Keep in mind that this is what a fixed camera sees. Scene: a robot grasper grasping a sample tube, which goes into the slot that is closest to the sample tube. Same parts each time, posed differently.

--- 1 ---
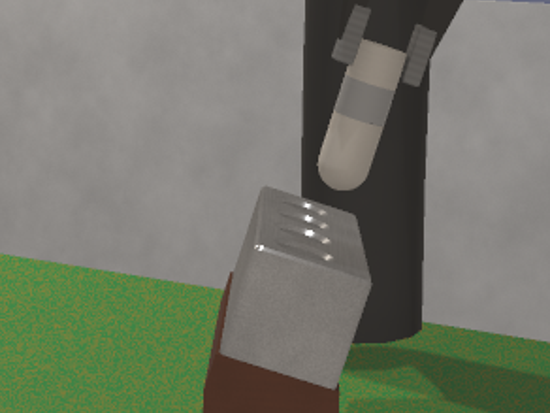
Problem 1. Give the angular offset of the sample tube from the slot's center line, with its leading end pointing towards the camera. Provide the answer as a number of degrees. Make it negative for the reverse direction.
-0.1

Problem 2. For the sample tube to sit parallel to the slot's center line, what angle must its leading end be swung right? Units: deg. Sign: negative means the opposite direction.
-0.7

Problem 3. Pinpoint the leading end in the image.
(335, 188)

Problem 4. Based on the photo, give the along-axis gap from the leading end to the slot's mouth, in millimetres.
26 mm

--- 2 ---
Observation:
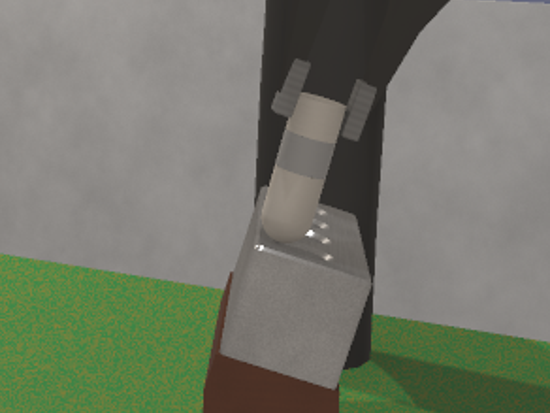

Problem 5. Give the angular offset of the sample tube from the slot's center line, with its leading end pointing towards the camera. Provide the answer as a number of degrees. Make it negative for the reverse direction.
-0.5

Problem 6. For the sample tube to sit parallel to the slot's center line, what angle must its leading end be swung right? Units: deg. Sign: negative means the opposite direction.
-2.2

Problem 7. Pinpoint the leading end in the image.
(280, 241)

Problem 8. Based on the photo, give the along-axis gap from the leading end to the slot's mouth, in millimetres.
1 mm

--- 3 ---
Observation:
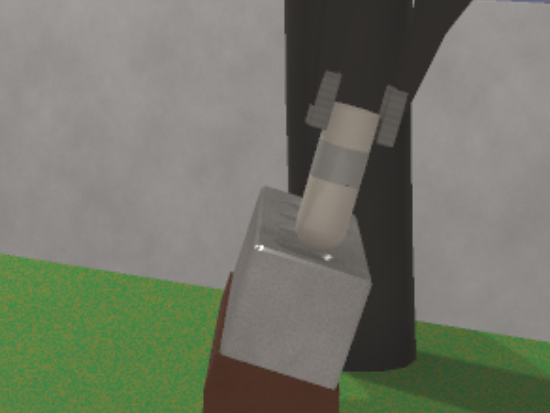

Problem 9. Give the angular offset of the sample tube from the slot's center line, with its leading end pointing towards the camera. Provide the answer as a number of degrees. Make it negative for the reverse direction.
0.4

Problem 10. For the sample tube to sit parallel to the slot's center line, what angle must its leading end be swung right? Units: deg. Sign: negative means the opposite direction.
-2.6

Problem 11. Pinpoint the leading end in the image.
(314, 250)

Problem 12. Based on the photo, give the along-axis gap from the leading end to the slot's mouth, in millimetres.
1 mm

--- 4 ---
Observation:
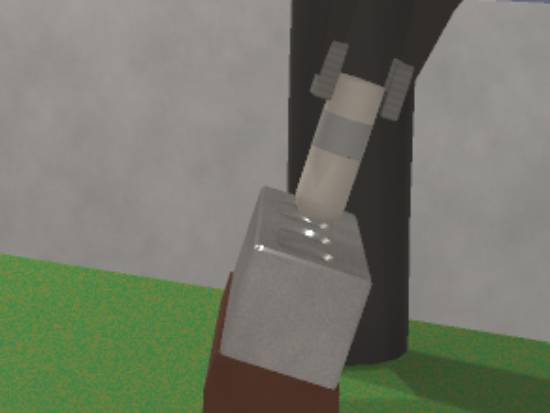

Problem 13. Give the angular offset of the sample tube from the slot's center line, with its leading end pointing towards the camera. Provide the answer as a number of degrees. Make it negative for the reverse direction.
0.0

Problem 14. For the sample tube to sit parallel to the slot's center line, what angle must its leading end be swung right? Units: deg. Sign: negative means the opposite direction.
0.0

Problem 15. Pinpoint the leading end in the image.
(313, 221)

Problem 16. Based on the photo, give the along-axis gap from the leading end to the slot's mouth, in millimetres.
11 mm

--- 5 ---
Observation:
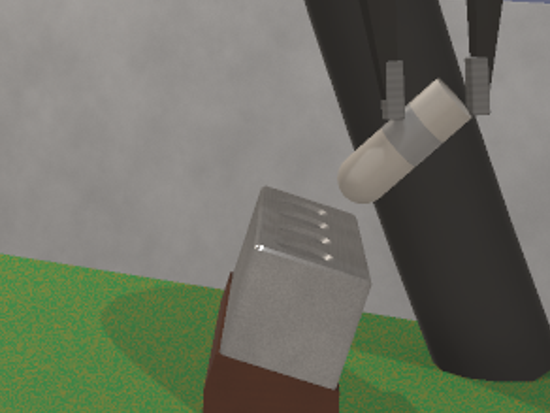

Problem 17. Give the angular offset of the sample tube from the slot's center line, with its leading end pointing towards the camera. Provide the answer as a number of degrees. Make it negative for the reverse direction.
-5.5

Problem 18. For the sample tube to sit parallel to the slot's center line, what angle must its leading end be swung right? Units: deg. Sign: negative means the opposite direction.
29.3

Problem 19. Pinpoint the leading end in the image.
(344, 194)

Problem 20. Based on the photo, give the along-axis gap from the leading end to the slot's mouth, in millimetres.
24 mm

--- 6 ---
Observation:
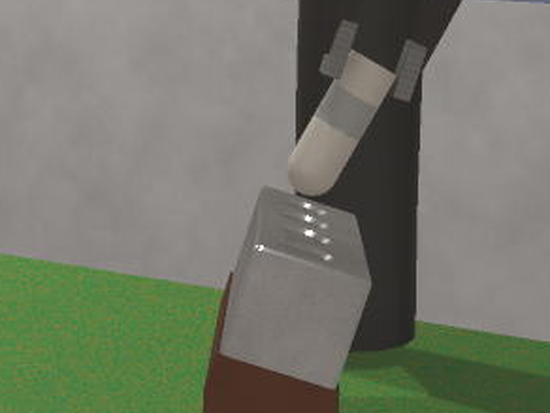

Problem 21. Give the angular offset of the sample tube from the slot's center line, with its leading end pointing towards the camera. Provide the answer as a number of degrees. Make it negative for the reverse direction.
2.9

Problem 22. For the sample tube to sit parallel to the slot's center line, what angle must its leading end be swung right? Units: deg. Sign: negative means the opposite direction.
11.5

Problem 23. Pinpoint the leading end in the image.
(299, 191)

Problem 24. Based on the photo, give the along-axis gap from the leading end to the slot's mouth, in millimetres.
20 mm

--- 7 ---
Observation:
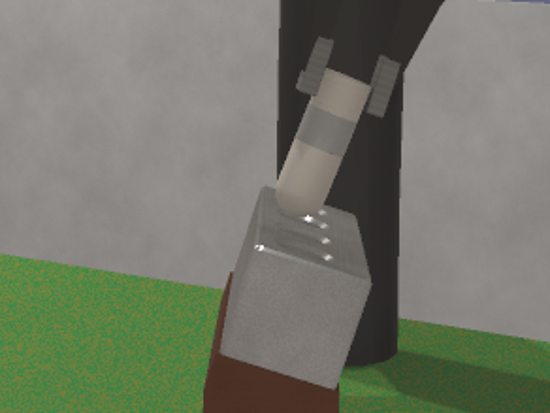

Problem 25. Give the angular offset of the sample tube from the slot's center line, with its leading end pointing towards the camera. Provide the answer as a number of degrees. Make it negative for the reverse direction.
0.9

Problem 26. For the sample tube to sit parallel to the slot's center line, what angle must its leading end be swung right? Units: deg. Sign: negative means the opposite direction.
3.7

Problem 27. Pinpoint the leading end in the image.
(291, 214)

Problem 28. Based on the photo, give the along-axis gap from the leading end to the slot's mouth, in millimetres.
11 mm

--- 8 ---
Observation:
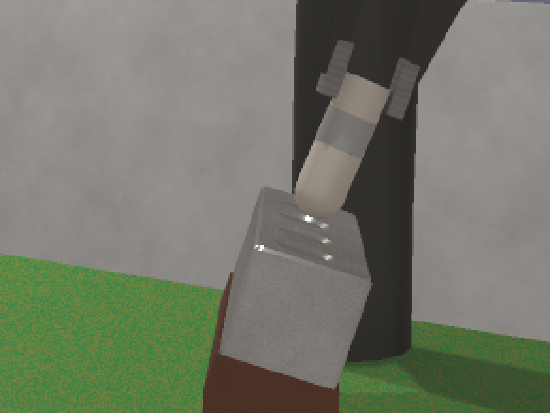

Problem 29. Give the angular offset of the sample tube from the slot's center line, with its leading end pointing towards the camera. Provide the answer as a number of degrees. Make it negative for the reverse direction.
3.8

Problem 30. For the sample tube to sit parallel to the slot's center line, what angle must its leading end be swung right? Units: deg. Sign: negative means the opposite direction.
4.1

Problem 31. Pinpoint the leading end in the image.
(310, 216)

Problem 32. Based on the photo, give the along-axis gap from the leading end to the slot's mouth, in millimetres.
12 mm
